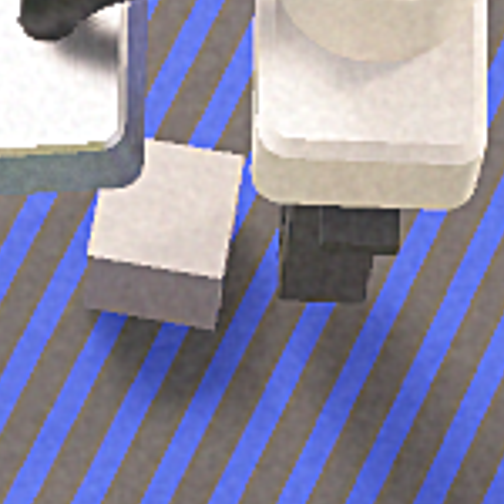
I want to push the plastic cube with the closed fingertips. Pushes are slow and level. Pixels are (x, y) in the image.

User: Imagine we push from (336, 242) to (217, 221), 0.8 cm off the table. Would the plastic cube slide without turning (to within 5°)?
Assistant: No.
